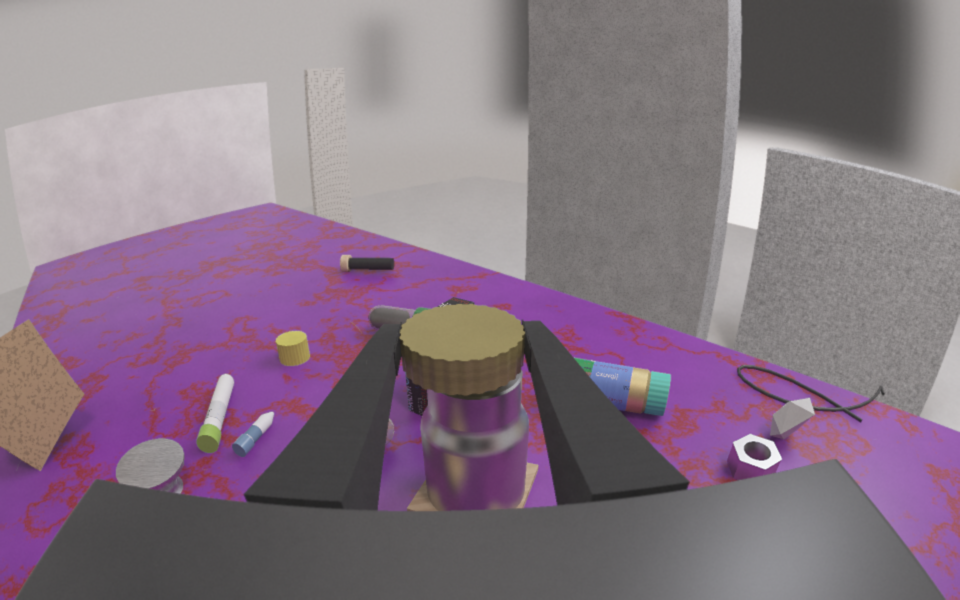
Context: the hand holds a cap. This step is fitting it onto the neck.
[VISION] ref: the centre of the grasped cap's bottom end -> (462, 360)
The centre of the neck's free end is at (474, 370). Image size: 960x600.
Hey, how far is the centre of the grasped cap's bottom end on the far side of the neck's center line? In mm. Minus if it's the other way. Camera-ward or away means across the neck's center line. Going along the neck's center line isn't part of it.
-9.2
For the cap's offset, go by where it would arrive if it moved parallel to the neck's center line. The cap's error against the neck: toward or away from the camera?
Toward
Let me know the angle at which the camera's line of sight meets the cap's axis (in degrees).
59.5 degrees
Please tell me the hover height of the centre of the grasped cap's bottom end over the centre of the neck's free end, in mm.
10.2 mm
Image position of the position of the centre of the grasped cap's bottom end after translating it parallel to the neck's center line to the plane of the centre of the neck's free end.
(463, 383)
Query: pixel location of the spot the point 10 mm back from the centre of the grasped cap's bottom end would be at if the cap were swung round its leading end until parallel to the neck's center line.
(462, 337)
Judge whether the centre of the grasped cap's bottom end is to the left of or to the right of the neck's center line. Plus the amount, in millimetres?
Left, 4.4 mm
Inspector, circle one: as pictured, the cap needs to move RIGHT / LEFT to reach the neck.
Right
